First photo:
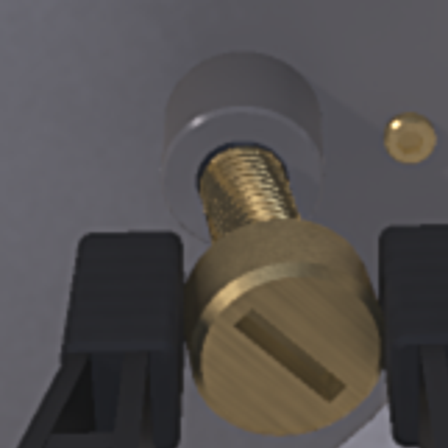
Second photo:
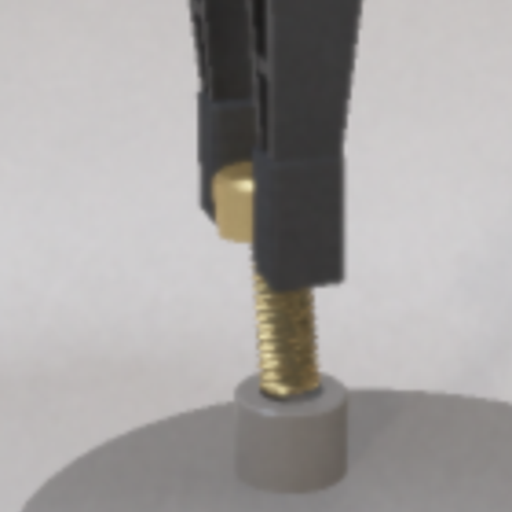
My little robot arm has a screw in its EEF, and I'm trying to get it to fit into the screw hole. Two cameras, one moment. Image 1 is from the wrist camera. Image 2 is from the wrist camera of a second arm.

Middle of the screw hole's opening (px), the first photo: (242, 181)
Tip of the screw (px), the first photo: (243, 184)
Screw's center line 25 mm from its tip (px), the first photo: (285, 334)
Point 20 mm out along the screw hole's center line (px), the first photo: (241, 308)
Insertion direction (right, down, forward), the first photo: [0.01, -0.41, 0.91]
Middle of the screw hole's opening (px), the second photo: (291, 390)
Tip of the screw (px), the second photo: (290, 385)
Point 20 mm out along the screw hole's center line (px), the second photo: (292, 243)
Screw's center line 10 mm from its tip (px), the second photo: (284, 309)
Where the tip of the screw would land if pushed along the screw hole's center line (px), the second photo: (290, 389)
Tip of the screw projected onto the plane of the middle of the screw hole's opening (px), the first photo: (243, 180)
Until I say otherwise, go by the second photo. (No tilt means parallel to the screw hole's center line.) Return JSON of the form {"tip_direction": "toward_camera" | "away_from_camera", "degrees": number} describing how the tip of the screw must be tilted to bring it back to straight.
{"tip_direction": "away_from_camera", "degrees": 7}
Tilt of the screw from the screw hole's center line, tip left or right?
Right
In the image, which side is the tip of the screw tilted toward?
Right
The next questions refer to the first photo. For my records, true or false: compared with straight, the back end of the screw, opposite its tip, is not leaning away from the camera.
True
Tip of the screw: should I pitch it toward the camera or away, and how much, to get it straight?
Toward, 3°
